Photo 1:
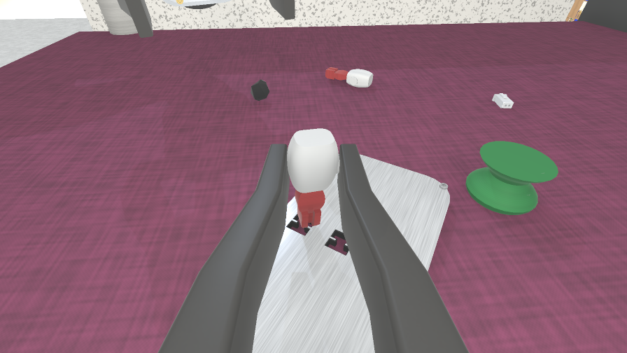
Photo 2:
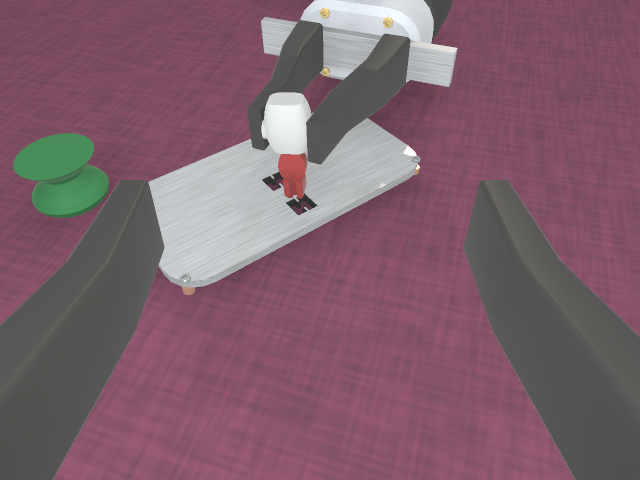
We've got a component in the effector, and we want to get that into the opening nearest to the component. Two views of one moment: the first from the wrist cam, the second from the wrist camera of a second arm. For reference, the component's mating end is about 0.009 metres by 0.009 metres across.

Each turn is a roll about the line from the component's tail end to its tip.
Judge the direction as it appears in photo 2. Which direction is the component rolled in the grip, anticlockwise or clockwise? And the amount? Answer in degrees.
Anticlockwise, 15°
